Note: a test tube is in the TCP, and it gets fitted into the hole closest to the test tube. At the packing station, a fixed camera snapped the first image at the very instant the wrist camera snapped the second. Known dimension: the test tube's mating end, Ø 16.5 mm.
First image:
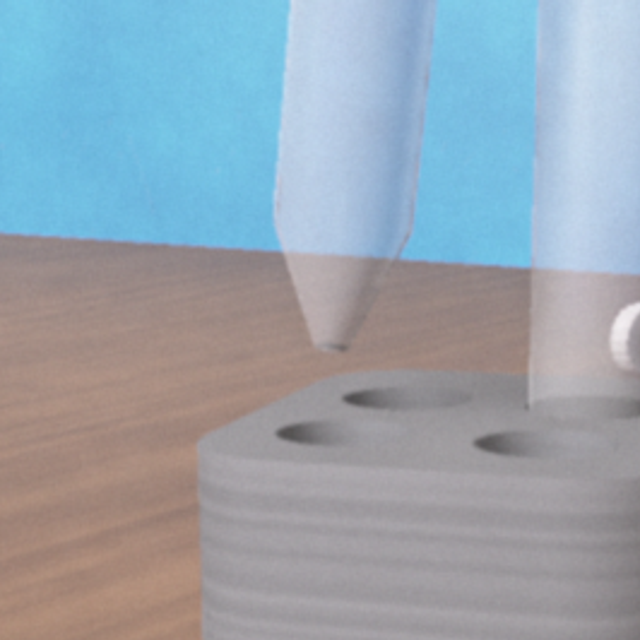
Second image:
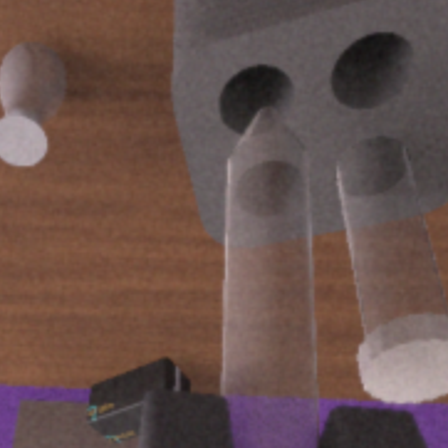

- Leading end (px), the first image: (331, 347)
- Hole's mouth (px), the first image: (345, 432)
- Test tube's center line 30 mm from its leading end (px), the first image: (355, 93)
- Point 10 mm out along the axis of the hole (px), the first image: (345, 349)
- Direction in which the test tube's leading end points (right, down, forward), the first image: [-0.08, 0.91, 0.42]
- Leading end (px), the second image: (267, 114)
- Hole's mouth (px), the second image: (256, 101)
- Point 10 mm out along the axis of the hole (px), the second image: (258, 127)
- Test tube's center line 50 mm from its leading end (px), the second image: (268, 303)
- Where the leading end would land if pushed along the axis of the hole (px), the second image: (264, 88)
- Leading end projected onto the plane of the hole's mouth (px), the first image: (331, 428)

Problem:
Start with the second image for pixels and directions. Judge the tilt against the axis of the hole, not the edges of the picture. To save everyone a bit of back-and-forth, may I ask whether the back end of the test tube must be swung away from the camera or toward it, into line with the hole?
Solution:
Toward

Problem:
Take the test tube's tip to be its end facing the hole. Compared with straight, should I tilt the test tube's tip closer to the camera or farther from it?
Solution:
Farther from the camera.

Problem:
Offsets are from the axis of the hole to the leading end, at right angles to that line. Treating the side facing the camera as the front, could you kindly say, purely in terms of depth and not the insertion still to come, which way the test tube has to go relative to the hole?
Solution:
Toward the back

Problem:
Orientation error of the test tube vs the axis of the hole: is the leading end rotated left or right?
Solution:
Right

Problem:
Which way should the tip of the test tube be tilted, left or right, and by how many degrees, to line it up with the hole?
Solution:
Left, 3.5 degrees
